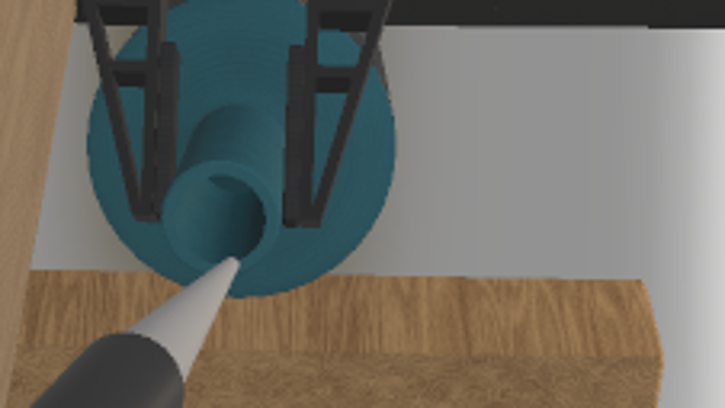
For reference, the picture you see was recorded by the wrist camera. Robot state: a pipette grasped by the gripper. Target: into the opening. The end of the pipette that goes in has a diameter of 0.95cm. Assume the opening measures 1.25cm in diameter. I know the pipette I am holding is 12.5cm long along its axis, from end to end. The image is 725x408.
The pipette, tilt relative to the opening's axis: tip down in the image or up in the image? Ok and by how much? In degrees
1° up

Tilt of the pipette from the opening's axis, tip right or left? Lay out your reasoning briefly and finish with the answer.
Tip at (231,264)
50 mm back along its center line: (140,373)
If it were straight, that would be at (207,371)
The difference has a component of 67.3 px left
At about 9.84 px/mm, that's 67.3 / 9.84 = 6.8 mm
Its back end leans asin(6.8 / 50) = 8° that way, so its tip points right
Answer: right

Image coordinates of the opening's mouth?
(220,219)

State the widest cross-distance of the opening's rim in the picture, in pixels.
91

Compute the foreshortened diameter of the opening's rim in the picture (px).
88

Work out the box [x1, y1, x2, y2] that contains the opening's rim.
[175, 175, 265, 263]

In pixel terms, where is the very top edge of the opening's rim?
(220,175)

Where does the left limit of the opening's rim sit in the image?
(175,218)

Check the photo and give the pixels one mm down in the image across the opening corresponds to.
7.1

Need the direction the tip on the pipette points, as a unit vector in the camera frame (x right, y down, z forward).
[0.24, -0.19, 0.95]

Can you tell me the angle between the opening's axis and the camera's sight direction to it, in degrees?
12

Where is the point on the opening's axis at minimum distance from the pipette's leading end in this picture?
(208,263)

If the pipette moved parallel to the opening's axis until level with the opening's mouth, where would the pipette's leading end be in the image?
(241,220)
